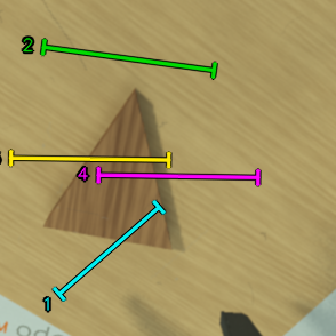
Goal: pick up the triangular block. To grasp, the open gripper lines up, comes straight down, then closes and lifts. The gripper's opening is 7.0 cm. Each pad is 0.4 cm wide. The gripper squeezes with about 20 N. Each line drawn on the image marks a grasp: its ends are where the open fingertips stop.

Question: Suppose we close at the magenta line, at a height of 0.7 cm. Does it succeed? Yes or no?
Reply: No
